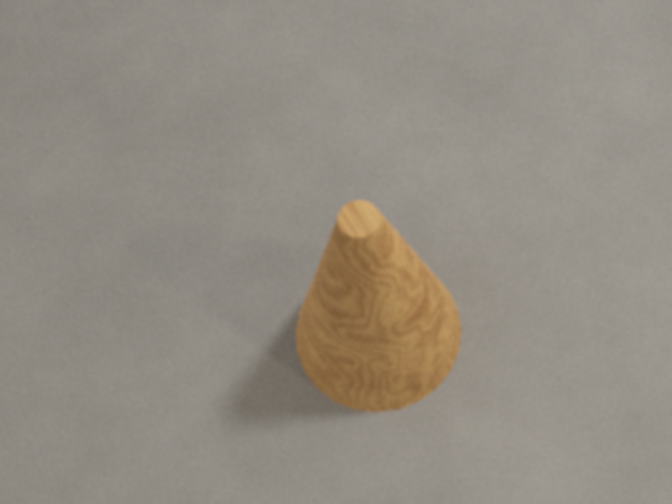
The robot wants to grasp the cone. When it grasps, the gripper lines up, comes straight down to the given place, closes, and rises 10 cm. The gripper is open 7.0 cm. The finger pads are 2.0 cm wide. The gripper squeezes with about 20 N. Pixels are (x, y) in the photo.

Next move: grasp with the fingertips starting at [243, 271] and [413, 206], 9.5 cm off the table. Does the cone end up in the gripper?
Yes
